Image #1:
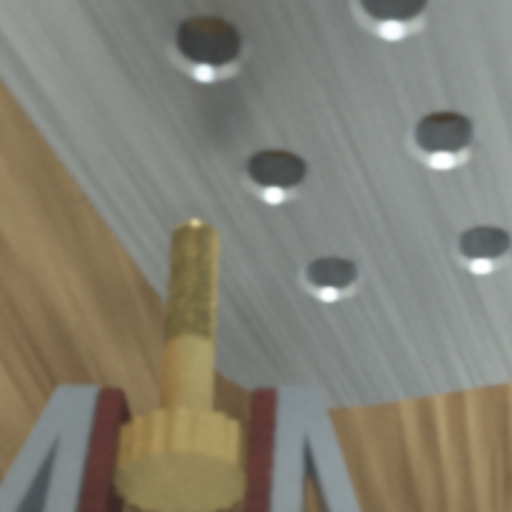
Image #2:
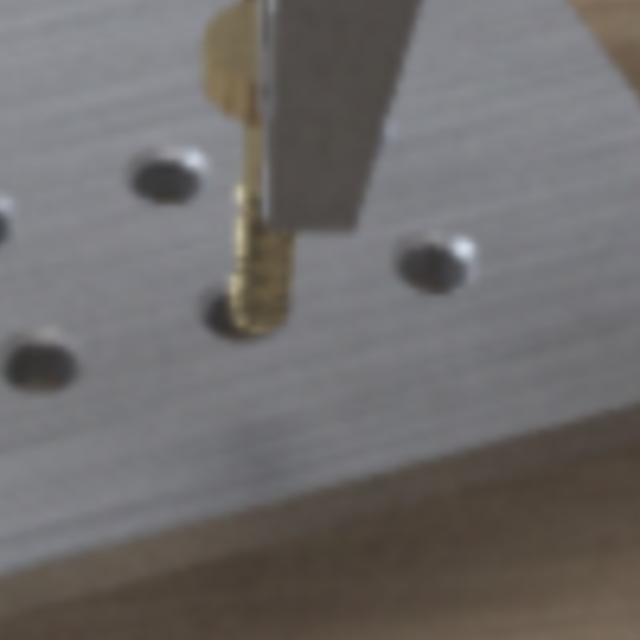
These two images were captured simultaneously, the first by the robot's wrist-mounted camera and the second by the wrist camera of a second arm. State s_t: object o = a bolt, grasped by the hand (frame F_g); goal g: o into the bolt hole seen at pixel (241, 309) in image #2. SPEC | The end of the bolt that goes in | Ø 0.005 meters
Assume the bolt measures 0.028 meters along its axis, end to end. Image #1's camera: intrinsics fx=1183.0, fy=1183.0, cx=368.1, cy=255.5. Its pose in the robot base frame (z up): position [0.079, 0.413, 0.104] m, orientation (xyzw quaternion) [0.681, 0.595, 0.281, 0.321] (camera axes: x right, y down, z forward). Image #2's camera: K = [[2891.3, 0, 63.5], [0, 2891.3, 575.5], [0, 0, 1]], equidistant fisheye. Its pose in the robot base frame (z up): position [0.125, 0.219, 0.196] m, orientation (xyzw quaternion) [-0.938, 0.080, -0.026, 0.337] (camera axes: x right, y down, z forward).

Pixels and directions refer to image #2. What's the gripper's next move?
Swing the bolt's tail end 3° toward the camera, pivoting on its leading end. Shift the bolt 2 mm left and 8 mm away from the camera. Then guide it straight in.
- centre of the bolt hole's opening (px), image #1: (276, 176)
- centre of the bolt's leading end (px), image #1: (195, 235)
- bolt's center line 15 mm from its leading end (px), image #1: (188, 356)
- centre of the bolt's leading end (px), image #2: (261, 312)
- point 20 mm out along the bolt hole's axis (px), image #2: (251, 139)
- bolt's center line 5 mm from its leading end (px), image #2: (264, 268)
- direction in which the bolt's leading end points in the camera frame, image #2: [-0.01, 0.67, 0.74]
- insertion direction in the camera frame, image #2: [0.01, 0.64, 0.77]
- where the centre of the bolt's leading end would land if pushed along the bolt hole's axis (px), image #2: (257, 375)
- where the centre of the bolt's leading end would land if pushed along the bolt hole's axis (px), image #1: (202, 180)
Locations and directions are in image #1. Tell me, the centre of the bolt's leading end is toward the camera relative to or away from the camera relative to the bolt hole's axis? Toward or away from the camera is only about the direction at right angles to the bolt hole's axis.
away
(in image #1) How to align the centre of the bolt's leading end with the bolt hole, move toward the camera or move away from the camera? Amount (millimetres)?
2 mm toward
